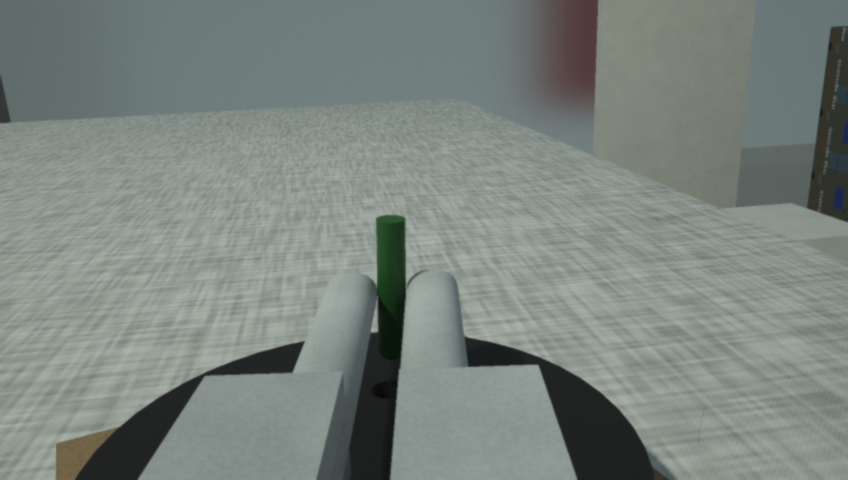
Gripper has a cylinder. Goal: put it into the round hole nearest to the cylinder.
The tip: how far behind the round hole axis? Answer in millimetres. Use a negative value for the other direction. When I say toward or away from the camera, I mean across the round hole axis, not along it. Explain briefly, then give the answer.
Tip at x=392, y=358, round hole at x=388, y=389
Gap along the axis ≈ 7.8 mm
Pushed straight in, it lands at x=393, y=384
Its miss has a component of 4.6 px away from the viewer
Scale that way ≈ 1.84 px/mm
Offset = 4.6 / 1.84 = 2.5 mm
So: 2.5
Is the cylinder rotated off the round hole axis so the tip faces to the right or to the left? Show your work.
Tip at x=392, y=358
30 mm back along its center line: x=391, y=253
If it were straight, that would be at x=386, y=253
The difference has a component of 5.1 px to the right
At about 3.9 px/mm, that's 5.1 / 3.9 = 1.3 mm
Its back end leans asin(1.3 / 30) = 2° that way, so its tip points to the left
So: left
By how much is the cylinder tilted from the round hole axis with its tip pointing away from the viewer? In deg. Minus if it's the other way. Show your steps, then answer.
Tip at x=392, y=358
30 mm back along its center line: x=391, y=253
If it were straight, that would be at x=386, y=253
The difference has a component of 0.3 px toward the viewer
At about 1.2 px/mm, that's 0.3 / 1.2 = 0.2 mm
Its back end leans asin(0.2 / 30) = 0° that way
So: 0
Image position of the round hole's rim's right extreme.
x=406, y=388
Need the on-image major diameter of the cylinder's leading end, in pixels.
13
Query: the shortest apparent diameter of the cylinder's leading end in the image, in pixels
6
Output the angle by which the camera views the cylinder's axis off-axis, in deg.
63
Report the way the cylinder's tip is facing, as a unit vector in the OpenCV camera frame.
[-0.01, 0.95, 0.30]
